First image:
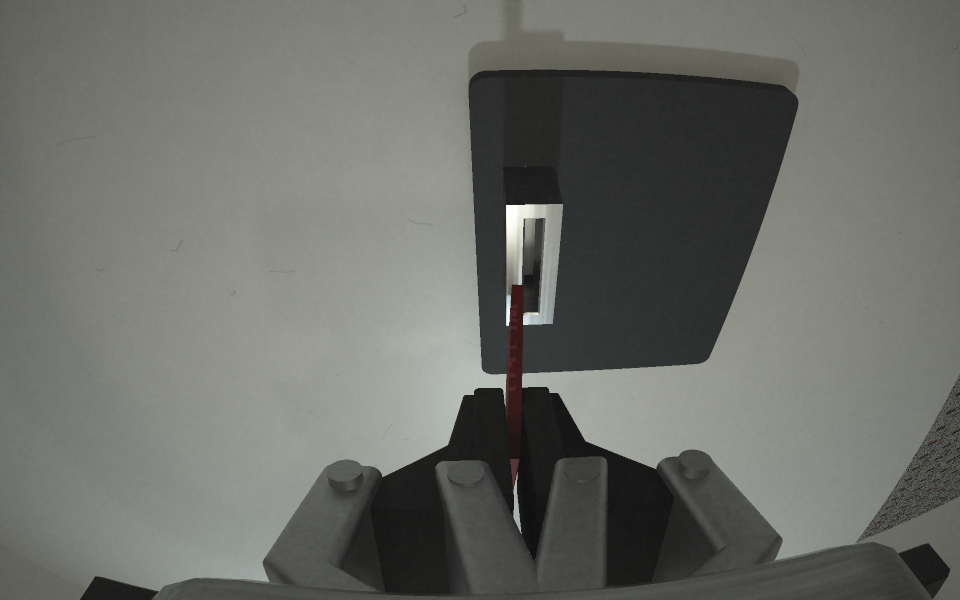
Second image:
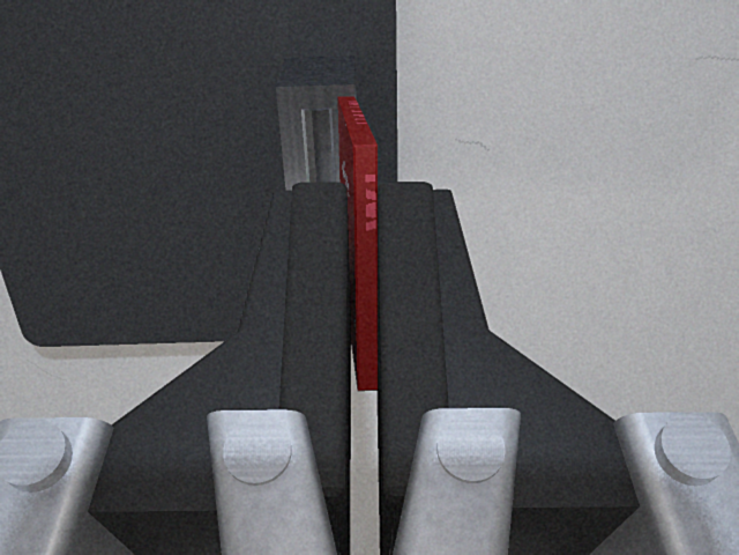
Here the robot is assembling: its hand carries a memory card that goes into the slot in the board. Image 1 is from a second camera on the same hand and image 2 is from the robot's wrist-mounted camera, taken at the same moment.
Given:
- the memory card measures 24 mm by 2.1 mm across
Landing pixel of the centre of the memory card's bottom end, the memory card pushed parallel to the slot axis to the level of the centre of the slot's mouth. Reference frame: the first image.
[512, 289]
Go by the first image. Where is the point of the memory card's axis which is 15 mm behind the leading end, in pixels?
[512, 389]
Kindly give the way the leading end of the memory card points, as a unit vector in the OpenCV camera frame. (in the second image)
[-0.08, -0.36, 0.93]
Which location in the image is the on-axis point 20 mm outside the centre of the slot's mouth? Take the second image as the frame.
[315, 267]
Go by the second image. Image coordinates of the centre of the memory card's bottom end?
[347, 189]
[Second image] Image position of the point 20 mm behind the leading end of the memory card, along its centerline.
[358, 236]
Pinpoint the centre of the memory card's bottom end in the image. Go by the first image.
[514, 319]
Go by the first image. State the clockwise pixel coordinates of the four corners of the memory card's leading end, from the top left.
[511, 283], [523, 284], [516, 349], [507, 349]
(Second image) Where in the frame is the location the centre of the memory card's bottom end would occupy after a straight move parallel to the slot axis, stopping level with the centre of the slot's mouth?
[348, 162]
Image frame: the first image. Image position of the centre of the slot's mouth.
[532, 270]
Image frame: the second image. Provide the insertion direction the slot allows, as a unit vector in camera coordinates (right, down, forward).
[-0.01, -0.53, 0.85]
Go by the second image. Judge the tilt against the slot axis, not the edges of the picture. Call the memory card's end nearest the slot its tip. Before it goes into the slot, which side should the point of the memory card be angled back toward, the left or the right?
It should be angled back toward the right.
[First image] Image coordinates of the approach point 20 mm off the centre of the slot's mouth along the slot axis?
[541, 345]
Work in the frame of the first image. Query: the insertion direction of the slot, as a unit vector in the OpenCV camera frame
[-0.02, -0.70, 0.71]
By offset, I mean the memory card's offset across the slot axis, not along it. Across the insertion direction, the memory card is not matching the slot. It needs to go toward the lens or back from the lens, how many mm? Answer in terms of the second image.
Back from the lens, 5 mm.
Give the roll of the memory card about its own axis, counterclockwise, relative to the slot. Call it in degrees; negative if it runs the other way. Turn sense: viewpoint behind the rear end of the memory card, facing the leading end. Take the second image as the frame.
-2
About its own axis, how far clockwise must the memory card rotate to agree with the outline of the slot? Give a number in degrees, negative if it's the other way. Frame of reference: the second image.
-2
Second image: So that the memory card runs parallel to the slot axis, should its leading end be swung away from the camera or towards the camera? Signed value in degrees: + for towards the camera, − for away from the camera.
+11
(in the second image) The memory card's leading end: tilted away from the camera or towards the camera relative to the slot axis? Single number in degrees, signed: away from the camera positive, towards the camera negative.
+11
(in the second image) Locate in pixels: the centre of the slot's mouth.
[322, 195]
